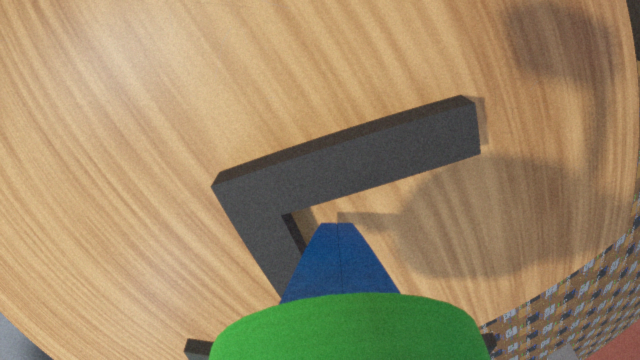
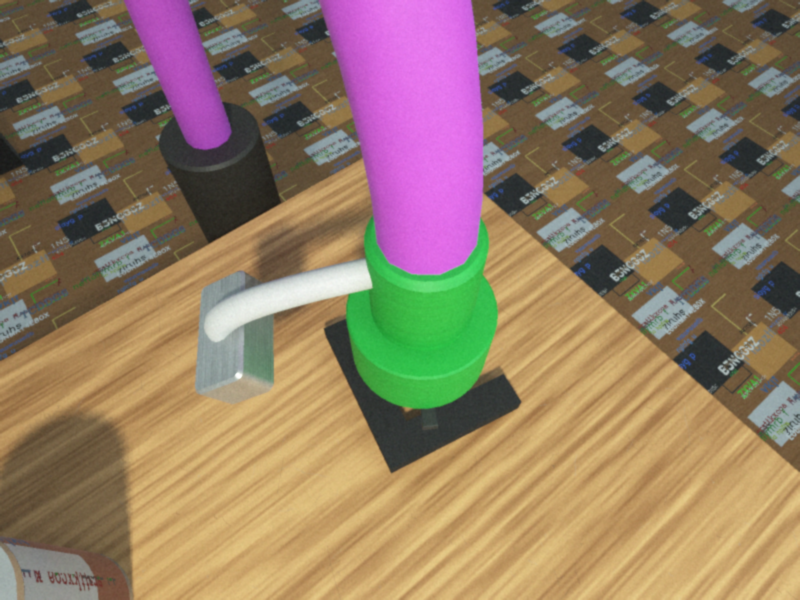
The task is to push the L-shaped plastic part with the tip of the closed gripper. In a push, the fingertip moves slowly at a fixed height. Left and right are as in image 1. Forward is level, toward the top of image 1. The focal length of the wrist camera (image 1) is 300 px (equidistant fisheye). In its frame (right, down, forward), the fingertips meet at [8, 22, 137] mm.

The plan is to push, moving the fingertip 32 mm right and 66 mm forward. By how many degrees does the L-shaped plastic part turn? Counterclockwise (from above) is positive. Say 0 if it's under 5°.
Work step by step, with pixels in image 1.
The push goes from [336, 226] to [425, 83].
In image 1, it goes mostly up.
The center of mass is at [320, 212].
The push's line passes right of the center of mass.
Pushing up, right of the center of mass, turns it counterclockwise.
Answer: 18
